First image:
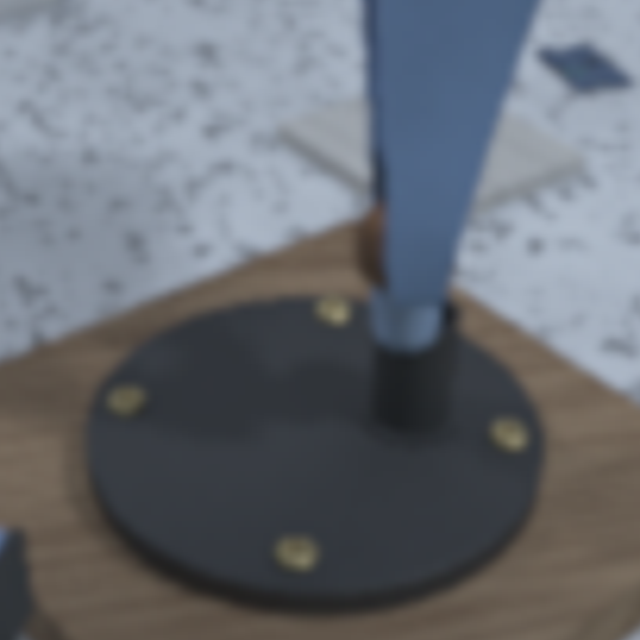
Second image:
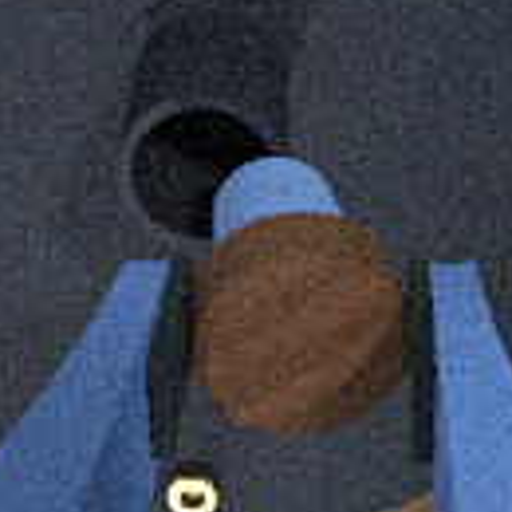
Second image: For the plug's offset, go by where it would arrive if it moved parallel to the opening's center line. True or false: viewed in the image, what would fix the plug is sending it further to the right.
False
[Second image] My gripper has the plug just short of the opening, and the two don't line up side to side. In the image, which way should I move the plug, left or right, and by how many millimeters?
Left, 6.9 mm
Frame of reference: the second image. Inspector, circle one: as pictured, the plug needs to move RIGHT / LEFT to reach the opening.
Left
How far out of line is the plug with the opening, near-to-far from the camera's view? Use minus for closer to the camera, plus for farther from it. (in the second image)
+3.0 mm
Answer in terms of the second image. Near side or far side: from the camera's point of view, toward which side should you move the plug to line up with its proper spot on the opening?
Near side
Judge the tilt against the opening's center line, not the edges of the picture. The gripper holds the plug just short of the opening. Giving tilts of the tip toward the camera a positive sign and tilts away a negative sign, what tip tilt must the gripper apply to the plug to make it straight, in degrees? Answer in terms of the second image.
-4°
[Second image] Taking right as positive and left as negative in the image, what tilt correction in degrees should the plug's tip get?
6°
